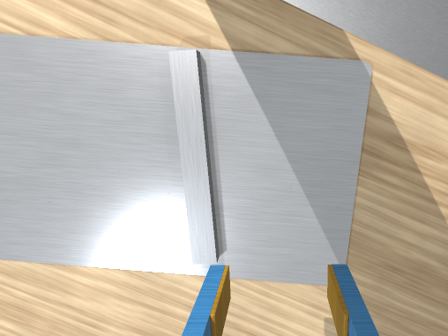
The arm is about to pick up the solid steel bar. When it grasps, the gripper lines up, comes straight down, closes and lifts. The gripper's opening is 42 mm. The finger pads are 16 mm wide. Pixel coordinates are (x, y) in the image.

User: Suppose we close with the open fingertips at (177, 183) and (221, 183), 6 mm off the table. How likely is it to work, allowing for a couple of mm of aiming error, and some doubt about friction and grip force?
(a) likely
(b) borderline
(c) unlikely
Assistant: a
